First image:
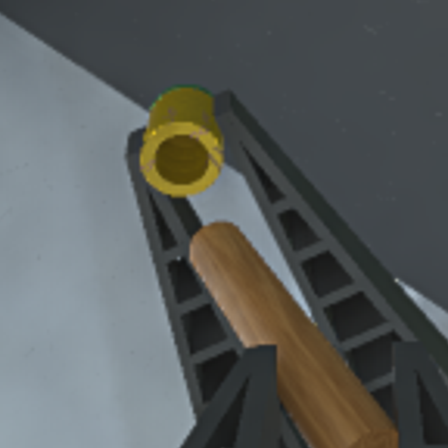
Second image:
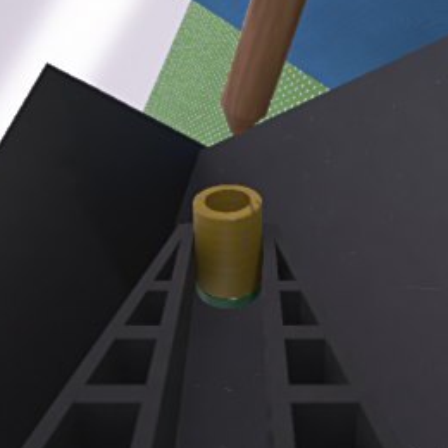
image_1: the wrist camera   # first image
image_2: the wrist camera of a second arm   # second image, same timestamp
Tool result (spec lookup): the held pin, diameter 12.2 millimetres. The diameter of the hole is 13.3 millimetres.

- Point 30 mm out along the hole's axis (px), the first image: (175, 216)
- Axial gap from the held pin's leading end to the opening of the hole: 24 mm
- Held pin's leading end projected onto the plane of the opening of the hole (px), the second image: (236, 216)
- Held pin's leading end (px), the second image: (235, 131)
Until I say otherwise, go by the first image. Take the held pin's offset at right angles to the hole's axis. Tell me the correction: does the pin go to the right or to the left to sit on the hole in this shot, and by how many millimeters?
To the left, 7 millimeters
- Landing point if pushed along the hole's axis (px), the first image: (208, 185)
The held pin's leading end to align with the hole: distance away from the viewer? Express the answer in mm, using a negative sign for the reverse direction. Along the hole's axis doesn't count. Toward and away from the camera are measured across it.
-6
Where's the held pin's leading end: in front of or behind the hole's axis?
Behind
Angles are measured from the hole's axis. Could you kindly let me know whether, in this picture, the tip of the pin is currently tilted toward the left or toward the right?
The tip is tilted toward the left.
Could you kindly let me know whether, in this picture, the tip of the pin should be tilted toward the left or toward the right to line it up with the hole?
The tip should be tilted toward the right.
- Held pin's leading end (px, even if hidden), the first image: (206, 232)
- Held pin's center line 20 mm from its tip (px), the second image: (258, 61)
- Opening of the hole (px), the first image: (182, 160)
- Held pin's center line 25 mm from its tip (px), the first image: (245, 286)
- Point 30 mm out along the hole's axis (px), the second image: (225, 100)
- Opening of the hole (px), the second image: (227, 200)
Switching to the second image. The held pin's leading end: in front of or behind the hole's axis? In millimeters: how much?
9 mm in front
